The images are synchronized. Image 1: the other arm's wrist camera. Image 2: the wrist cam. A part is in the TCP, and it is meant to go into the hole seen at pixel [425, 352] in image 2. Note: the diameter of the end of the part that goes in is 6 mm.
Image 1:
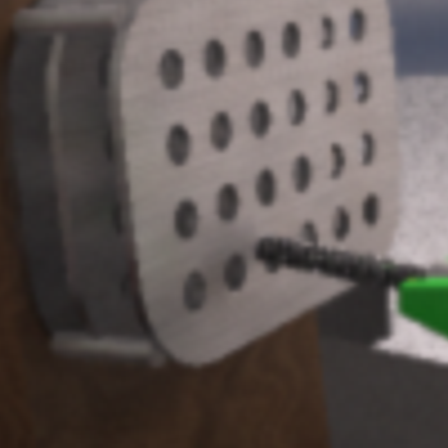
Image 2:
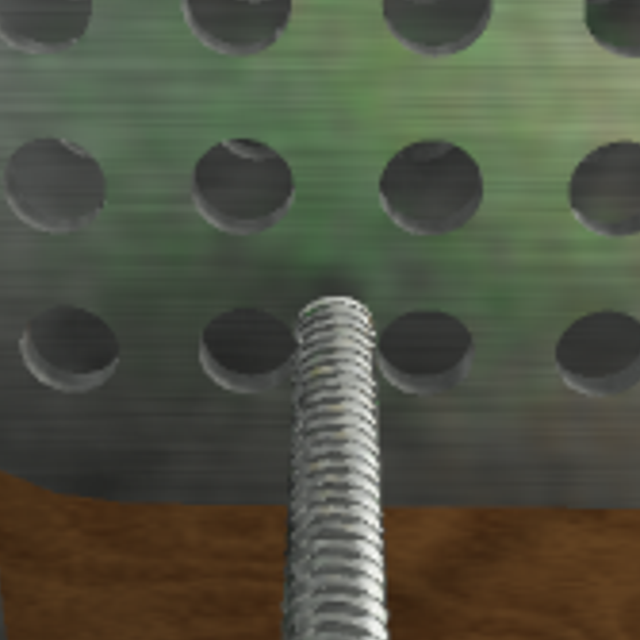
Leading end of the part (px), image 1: (261, 247)
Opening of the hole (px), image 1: (272, 255)
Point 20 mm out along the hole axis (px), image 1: (359, 259)
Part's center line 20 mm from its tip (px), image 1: (351, 266)
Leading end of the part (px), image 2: (335, 326)
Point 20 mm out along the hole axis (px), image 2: (443, 527)
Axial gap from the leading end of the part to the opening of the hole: 0.0021 m
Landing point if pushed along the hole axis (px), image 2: (335, 311)
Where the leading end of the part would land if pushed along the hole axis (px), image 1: (252, 246)
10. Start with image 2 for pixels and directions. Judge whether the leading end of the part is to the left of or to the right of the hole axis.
Left
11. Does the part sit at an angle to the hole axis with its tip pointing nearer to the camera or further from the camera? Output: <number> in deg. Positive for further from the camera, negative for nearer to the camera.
-9
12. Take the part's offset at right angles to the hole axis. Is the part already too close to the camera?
Yes
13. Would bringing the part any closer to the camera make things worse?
Yes
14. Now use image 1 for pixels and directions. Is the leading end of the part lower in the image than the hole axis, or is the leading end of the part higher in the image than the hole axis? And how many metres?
Higher, 0.0015 m
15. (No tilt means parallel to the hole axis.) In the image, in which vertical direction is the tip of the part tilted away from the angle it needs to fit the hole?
Up
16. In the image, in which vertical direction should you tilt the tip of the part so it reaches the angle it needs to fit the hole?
Down
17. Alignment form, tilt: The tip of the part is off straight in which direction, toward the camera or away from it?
The tip is off straight by 3° toward the camera.
